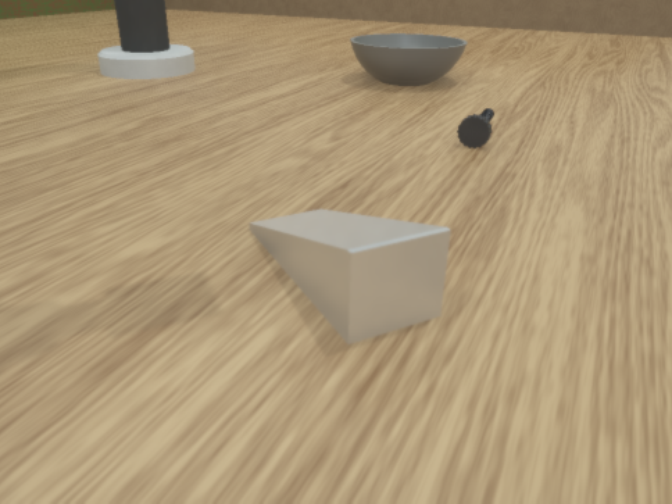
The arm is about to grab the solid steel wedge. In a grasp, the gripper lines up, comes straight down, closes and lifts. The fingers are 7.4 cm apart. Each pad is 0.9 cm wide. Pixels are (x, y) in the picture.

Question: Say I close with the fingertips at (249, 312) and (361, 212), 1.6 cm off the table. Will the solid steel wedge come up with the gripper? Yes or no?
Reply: No
